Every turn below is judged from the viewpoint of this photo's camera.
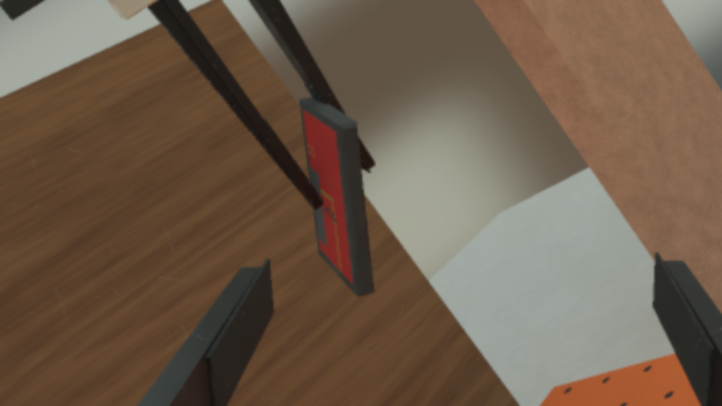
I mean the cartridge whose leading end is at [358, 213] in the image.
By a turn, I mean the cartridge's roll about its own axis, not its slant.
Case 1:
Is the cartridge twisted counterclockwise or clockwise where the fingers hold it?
Clockwise
